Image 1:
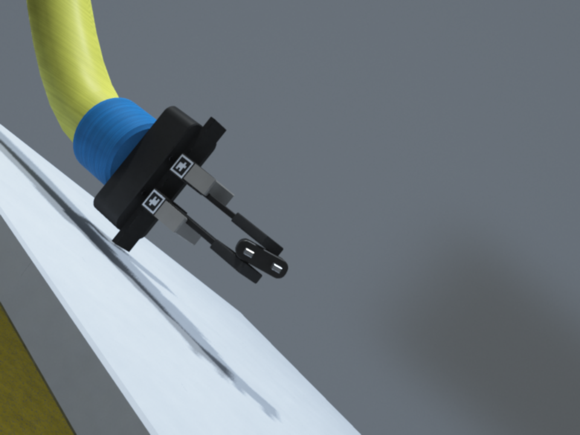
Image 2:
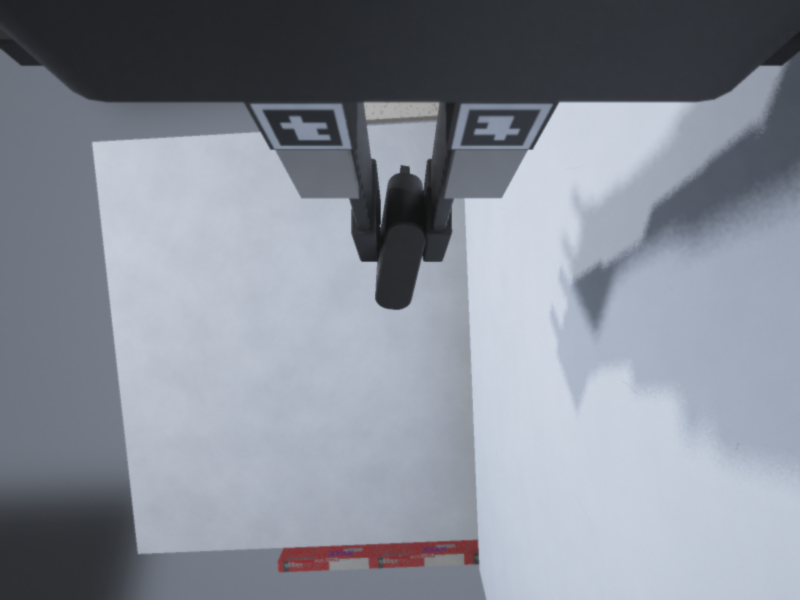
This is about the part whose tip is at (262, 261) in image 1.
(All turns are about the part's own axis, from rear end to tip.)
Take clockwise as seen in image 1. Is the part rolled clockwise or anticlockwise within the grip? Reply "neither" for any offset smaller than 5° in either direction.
anticlockwise
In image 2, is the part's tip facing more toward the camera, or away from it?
away
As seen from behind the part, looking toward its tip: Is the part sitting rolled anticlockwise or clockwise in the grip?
clockwise
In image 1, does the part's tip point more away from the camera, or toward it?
toward
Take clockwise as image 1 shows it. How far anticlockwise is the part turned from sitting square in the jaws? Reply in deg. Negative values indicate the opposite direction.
9
